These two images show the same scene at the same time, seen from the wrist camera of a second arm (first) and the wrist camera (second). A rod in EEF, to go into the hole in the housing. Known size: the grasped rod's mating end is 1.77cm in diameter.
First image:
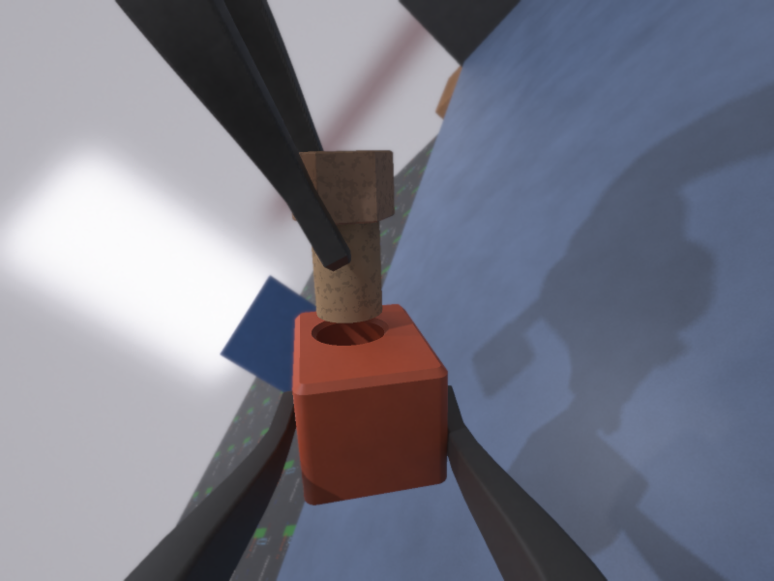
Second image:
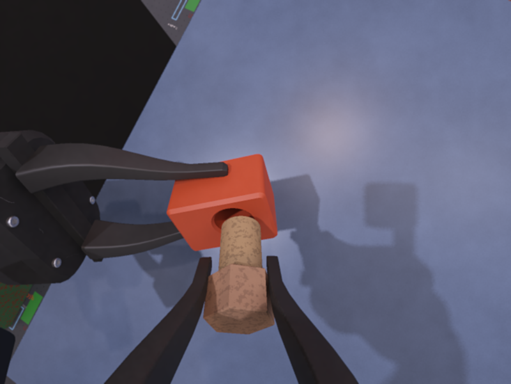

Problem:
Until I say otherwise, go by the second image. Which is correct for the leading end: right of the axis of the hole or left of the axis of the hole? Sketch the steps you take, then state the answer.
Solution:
Leading end at (241, 228), hole at (233, 222)
Gap along the axis ≈ 3.9 mm
Pushed straight in, it lands at (241, 222)
Its miss has a component of 7.9 px right
Scale that way ≈ 2.15 px/mm
Offset = 7.9 / 2.15 = 3.7 mm
Final answer: right
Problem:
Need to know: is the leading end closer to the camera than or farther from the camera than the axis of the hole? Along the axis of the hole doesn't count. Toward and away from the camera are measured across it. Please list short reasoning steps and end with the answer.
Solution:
The second image: leading end at (241, 228), hole at (233, 222)
The first image: leading end at (349, 310), hole at (350, 329)
Let g be the gap along the axis, d the offset away from the second image's camera, and s the offset to the right in the second image
s ≈ 3.7 mm
In the second image it looks 2.6 mm out along the axis: 0.78 g + 0.63 d - 0.01 s = 2.6
In the first image it looks 0.2 mm across the axis (right is positive): 0.98 d + 0.22 s = 0.2
Solving: g = 3.9 mm, d = -0.6 mm
Final answer: closer
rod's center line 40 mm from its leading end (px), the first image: (341, 156)
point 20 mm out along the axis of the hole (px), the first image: (345, 255)
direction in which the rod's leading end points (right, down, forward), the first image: [0.03, 0.96, 0.29]
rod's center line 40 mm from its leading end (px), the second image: (239, 319)
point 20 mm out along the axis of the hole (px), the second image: (231, 260)
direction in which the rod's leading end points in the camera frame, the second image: [-0.03, -0.70, 0.71]
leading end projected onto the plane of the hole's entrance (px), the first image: (350, 324)
